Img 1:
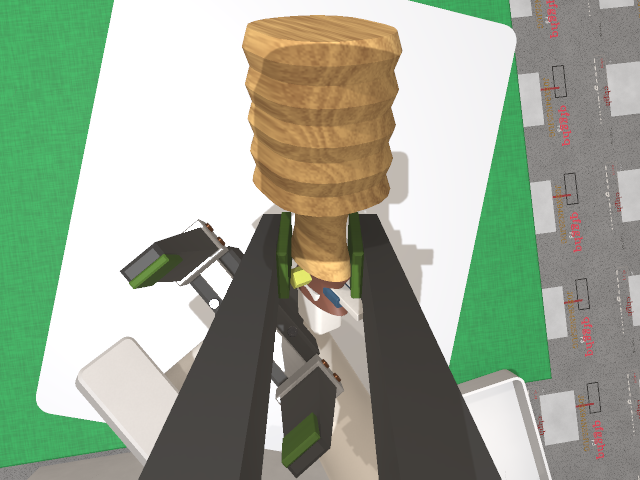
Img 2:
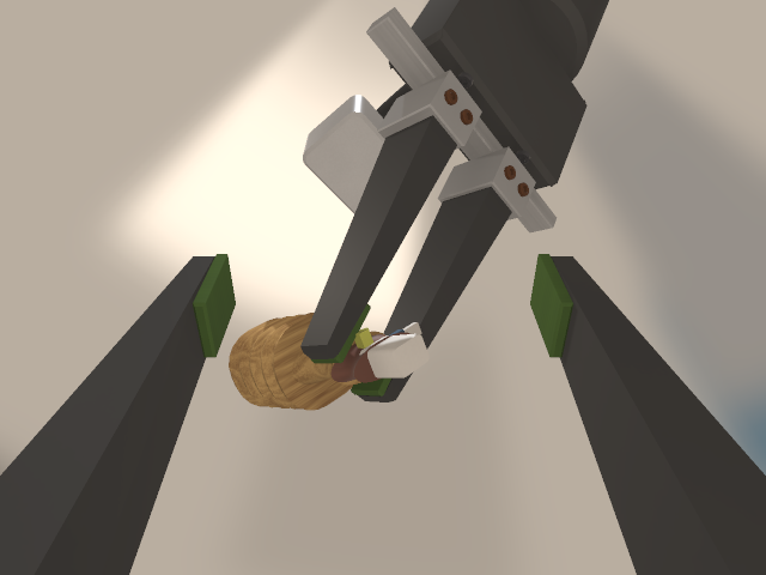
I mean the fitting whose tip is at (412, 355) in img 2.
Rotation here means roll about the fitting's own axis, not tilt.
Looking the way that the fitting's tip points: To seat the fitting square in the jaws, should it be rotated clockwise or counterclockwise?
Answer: Clockwise
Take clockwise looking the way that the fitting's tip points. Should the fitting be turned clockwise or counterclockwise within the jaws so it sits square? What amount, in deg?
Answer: Clockwise, 31°
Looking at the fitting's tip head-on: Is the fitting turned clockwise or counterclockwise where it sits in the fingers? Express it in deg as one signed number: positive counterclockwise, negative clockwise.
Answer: -31
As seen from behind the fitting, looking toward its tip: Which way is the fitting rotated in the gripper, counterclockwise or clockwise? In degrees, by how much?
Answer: Counterclockwise, 31°
